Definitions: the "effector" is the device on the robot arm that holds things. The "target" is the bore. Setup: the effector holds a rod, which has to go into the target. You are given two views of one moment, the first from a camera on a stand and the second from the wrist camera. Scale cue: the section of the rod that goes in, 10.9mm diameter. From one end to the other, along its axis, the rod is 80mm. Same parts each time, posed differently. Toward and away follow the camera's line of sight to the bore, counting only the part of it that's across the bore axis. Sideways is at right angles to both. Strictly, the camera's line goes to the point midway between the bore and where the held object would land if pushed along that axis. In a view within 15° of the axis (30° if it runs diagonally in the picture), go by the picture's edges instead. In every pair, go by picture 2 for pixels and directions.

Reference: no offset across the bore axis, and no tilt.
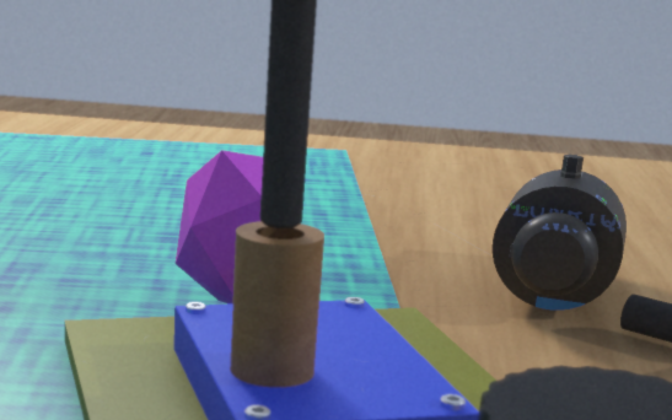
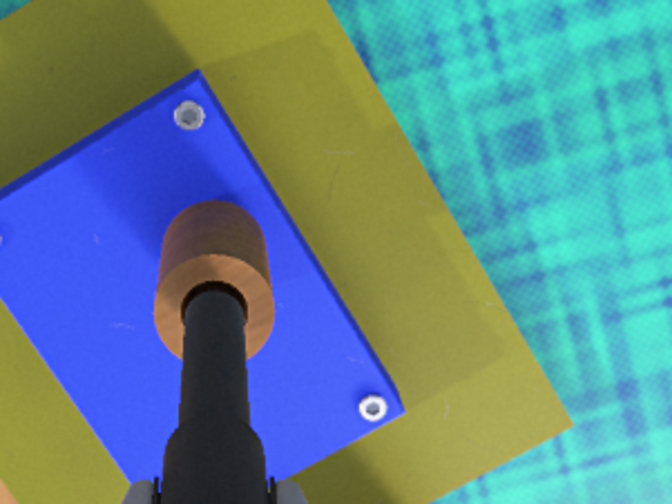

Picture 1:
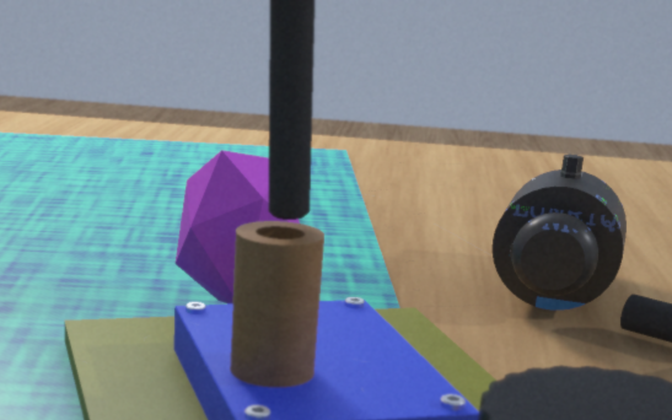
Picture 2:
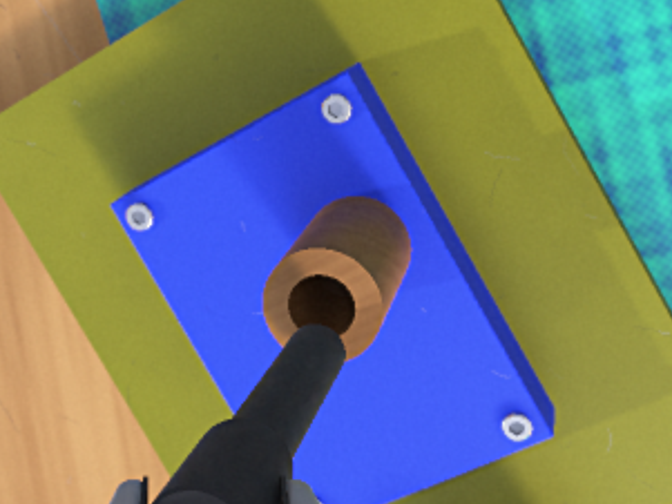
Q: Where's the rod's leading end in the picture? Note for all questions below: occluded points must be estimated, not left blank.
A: (317, 351)
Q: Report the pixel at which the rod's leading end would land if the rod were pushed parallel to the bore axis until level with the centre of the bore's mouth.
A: (320, 345)
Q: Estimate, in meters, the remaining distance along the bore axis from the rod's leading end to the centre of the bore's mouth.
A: 0.003 m

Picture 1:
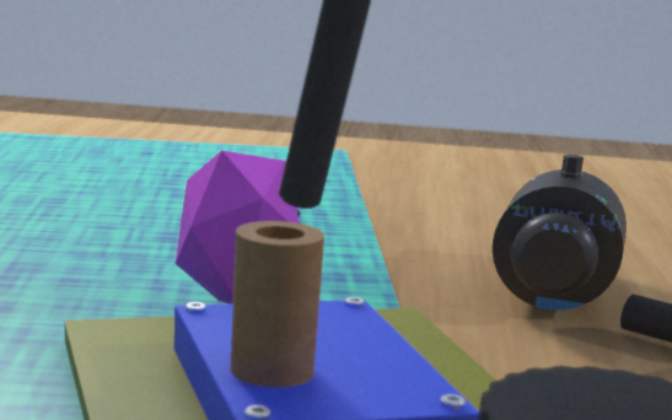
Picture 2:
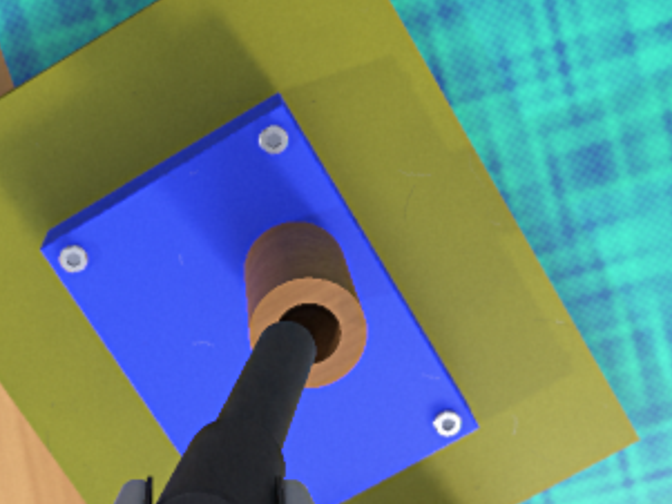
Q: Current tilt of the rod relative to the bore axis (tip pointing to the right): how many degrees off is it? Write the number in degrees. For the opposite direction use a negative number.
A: 9.7
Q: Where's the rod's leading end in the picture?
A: (287, 347)
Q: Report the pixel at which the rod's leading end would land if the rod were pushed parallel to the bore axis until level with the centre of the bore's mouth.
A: (284, 330)
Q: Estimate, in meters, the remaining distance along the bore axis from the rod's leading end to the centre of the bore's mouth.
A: 0.009 m

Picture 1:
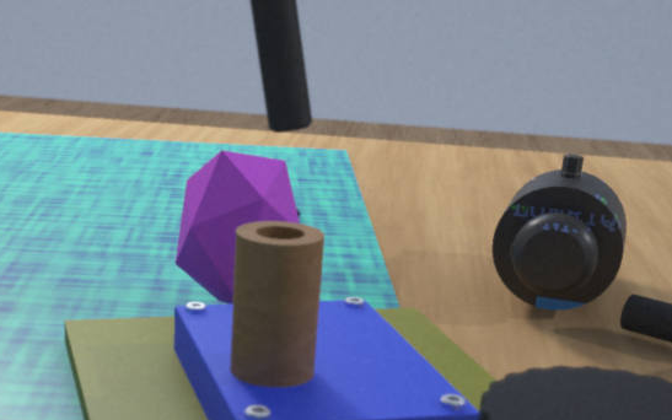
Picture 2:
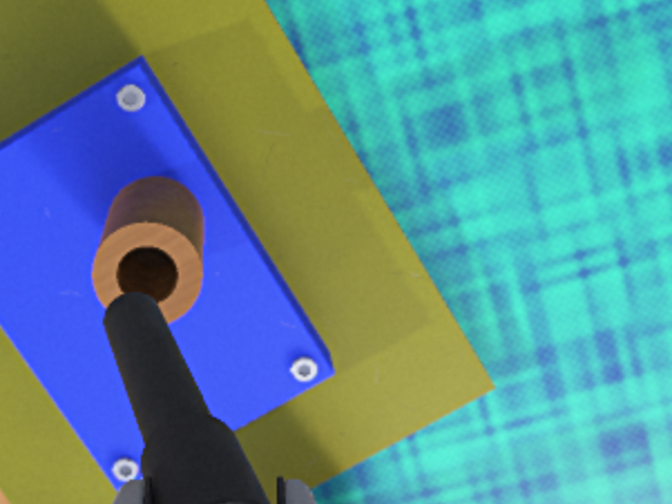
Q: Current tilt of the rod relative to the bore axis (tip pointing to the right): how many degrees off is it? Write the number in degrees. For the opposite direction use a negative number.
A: -12.0
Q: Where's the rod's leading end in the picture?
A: (131, 318)
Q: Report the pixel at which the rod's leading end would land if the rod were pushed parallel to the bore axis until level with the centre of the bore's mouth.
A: (140, 271)
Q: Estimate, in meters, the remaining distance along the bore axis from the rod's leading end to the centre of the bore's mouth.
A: 0.027 m
